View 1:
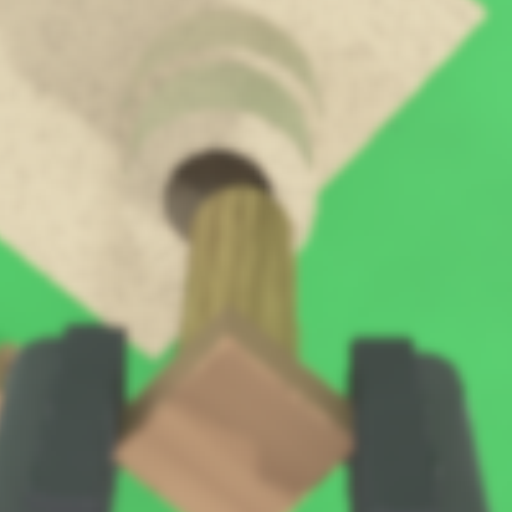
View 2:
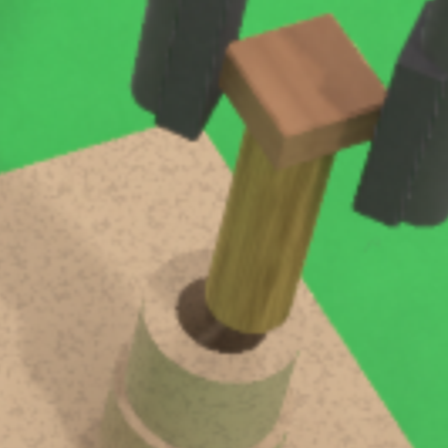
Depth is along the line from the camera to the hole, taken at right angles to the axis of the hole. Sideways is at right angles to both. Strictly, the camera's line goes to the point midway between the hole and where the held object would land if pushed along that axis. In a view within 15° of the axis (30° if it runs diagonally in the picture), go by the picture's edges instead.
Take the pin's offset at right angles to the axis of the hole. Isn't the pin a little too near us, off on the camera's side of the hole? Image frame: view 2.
Yes
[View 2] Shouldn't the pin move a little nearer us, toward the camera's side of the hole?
No
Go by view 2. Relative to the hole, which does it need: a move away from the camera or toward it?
away
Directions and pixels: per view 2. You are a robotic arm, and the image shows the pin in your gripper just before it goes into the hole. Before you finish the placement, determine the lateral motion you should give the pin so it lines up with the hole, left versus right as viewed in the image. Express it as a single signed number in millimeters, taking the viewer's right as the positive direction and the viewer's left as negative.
-3 mm
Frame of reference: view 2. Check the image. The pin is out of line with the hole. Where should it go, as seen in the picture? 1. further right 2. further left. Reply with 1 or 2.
2
